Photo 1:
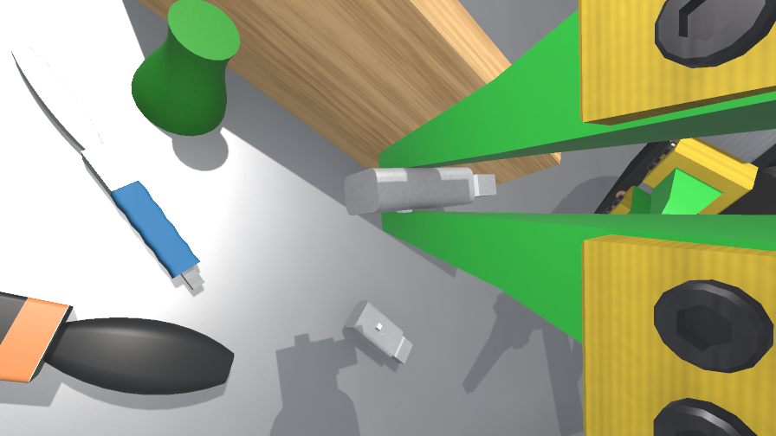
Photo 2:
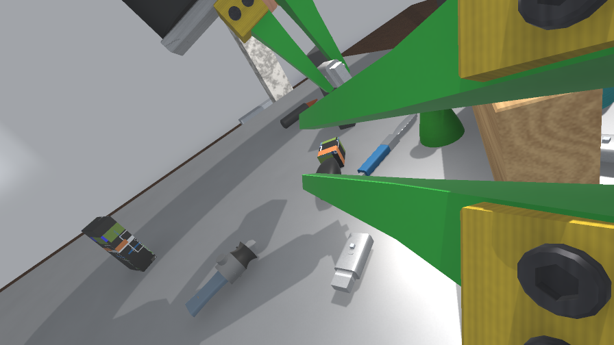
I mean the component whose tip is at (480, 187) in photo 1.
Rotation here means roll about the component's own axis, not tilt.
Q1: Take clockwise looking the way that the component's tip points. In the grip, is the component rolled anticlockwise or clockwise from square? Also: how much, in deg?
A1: Anticlockwise, 5°

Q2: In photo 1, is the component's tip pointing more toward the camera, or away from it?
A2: Away

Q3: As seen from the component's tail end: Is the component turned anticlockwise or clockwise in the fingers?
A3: Anticlockwise

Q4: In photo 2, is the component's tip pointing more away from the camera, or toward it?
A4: Toward

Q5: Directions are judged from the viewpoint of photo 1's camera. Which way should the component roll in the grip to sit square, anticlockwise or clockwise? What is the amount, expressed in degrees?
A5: Clockwise, 5°

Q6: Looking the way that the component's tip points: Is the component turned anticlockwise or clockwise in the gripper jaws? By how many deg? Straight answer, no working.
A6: Anticlockwise, 5°
